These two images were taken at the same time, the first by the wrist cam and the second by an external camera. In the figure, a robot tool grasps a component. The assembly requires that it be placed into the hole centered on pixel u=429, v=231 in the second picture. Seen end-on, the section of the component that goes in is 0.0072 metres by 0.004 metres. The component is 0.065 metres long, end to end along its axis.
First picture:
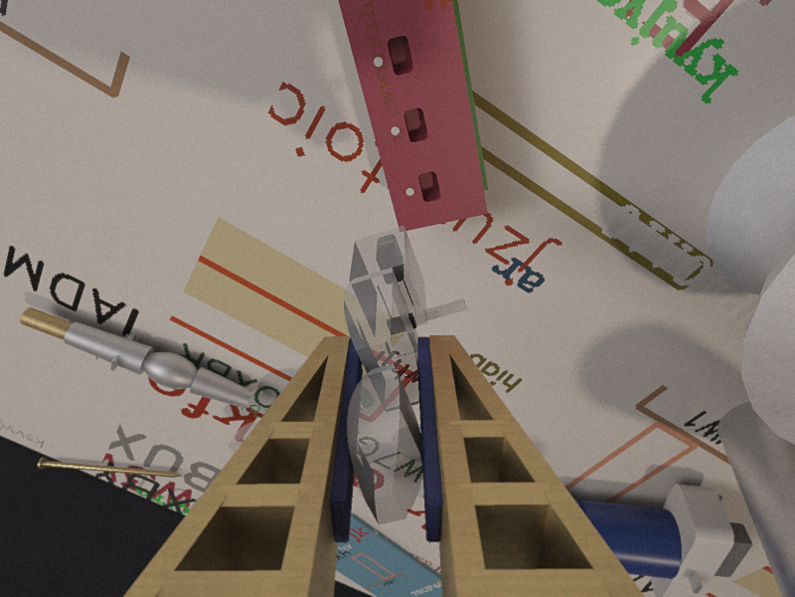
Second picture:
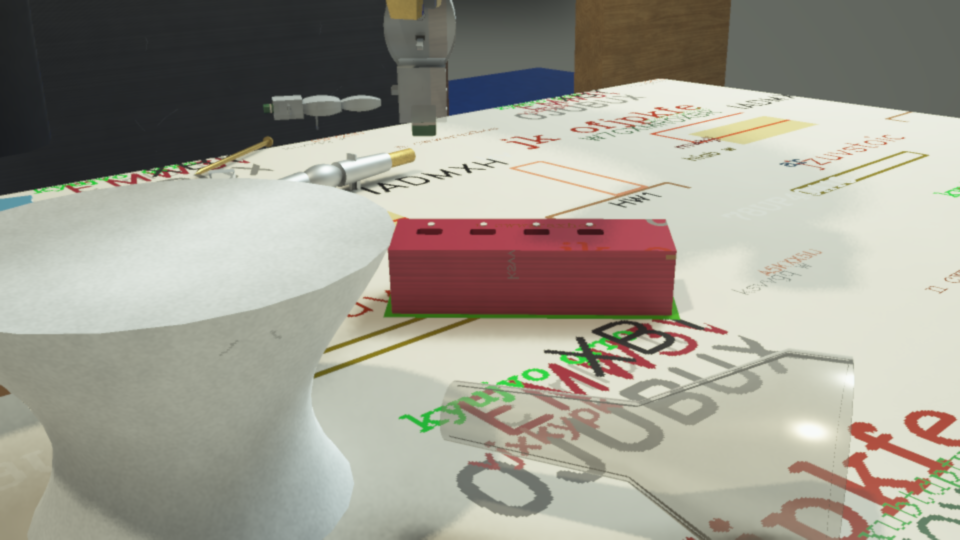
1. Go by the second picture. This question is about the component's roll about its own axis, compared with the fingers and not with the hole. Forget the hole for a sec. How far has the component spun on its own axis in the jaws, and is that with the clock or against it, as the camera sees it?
18 degrees against the clock
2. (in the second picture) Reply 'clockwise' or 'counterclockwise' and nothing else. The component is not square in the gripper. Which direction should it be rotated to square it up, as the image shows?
clockwise
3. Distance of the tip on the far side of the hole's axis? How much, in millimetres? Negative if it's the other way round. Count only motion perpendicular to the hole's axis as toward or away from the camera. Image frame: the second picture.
9.8
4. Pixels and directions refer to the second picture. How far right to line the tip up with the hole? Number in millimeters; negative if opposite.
0.2
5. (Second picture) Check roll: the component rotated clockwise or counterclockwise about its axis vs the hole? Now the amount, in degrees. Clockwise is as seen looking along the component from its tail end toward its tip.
Counterclockwise, 5 degrees
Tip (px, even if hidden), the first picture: (390, 249)
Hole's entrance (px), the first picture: (429, 186)
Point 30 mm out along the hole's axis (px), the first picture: (434, 242)
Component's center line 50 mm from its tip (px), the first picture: (386, 416)
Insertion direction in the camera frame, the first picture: [0.02, -0.55, 0.84]
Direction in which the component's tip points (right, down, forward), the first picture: [0.00, -0.53, 0.85]
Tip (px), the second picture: (424, 134)
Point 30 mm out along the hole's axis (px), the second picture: (424, 133)
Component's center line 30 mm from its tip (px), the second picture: (420, 30)
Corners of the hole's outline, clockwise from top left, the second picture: (417, 228), (443, 228), (441, 234), (415, 234)
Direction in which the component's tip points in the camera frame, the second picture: [0.01, 0.89, 0.45]
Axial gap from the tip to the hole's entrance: 26.7 mm
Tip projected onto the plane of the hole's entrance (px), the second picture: (428, 219)
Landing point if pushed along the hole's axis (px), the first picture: (393, 200)
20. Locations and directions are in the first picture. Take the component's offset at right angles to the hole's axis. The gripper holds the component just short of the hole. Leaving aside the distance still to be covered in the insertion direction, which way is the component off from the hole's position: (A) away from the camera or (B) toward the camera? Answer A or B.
A
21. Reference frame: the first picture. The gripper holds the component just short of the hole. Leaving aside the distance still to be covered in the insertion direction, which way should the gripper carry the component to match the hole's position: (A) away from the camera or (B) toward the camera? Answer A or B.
B
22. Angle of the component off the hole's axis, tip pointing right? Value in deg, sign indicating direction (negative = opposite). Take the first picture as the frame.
-1
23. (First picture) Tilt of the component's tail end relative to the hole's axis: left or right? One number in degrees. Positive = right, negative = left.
1
